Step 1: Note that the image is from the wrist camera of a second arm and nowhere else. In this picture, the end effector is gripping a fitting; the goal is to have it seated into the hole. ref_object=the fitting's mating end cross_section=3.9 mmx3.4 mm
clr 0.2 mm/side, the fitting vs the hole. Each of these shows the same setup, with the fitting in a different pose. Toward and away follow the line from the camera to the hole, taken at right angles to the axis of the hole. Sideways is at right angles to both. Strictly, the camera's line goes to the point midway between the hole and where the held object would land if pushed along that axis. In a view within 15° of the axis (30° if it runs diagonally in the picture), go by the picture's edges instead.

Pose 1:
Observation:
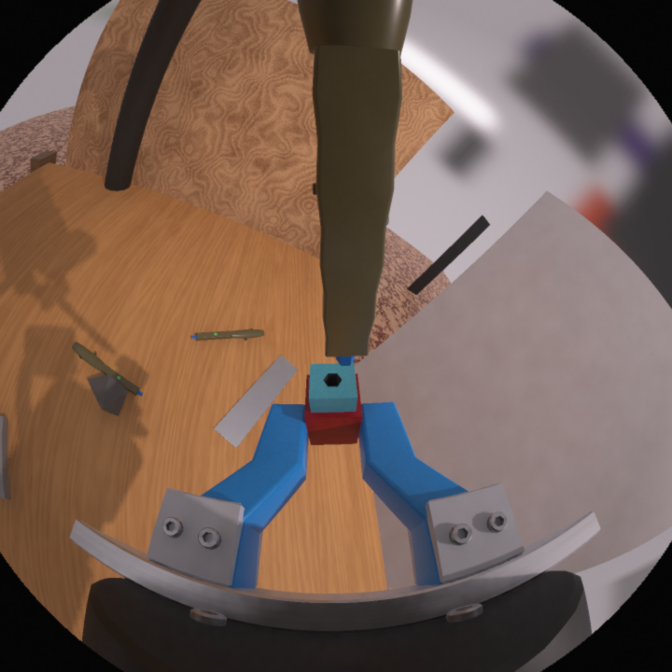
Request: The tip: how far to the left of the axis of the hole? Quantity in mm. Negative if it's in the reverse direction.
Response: -2.6
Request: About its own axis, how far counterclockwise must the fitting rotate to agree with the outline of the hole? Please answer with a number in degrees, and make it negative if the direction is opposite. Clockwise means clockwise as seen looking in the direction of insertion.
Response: 0
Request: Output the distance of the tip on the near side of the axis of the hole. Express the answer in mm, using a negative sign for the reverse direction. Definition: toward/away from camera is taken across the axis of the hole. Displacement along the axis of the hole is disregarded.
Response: 0.7
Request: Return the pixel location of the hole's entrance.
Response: (332, 380)
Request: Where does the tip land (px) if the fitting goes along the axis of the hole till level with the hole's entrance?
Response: (344, 382)

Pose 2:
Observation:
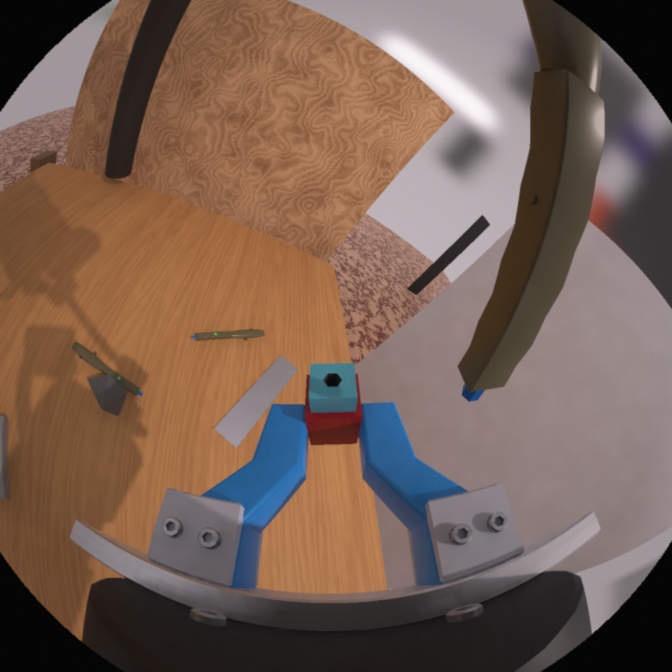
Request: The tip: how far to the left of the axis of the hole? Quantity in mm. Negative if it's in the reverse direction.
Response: -27.9
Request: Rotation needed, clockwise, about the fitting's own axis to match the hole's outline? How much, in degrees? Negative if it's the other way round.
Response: 0
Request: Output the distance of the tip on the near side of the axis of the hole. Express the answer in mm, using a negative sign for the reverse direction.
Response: 1.4
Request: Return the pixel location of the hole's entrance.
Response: (332, 380)
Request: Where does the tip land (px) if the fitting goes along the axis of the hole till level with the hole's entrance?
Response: (449, 422)

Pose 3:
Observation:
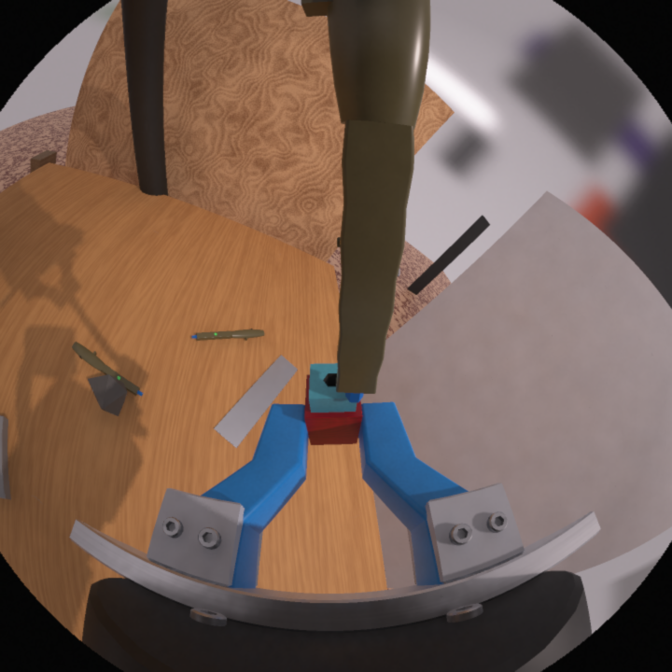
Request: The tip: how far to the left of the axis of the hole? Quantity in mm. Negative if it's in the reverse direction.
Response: -5.0
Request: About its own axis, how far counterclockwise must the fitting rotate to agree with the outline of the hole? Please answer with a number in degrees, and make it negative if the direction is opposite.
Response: 6
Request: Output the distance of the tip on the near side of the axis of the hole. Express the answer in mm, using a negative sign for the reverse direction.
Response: 4.4
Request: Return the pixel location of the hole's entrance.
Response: (332, 380)
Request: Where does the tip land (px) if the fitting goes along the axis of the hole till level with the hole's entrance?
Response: (354, 397)
